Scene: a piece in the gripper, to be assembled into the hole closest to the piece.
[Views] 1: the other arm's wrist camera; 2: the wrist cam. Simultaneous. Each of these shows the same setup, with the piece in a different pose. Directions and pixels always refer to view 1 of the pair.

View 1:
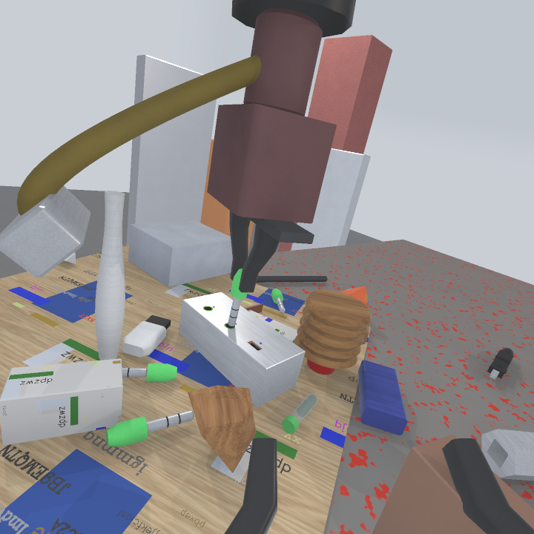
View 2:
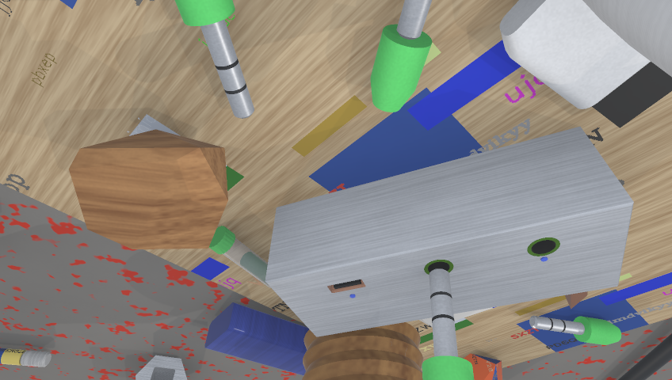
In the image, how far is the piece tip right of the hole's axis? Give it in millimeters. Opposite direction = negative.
+1.2
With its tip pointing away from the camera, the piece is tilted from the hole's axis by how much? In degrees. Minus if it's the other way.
+5
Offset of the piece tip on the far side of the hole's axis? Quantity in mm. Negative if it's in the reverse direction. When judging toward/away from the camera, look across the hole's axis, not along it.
+0.8
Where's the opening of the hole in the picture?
(229, 325)

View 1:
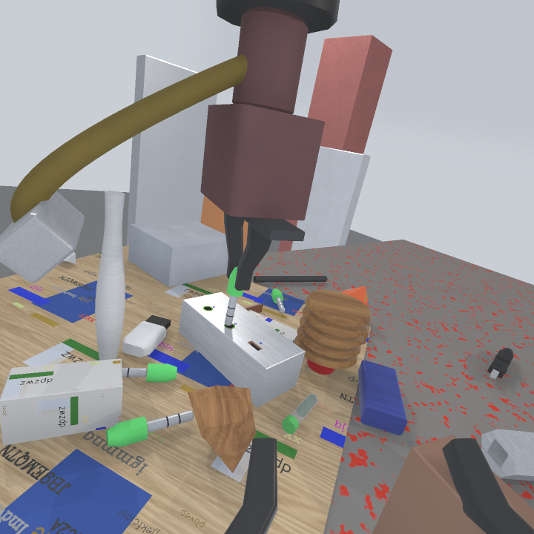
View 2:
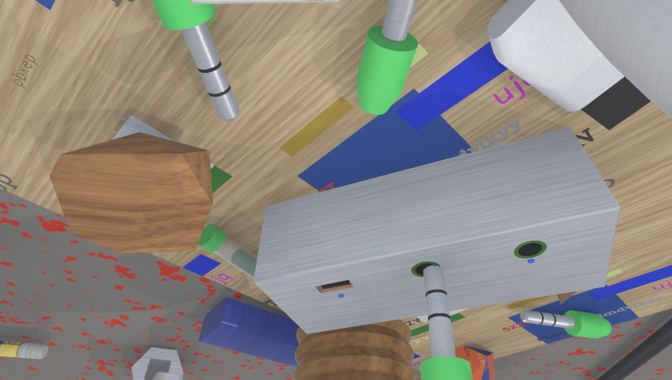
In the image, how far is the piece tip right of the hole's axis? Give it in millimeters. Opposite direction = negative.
-1.6
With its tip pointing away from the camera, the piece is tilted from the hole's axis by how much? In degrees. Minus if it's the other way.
+2
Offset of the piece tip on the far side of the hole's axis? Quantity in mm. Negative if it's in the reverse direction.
+1.6
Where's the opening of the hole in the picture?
(229, 325)
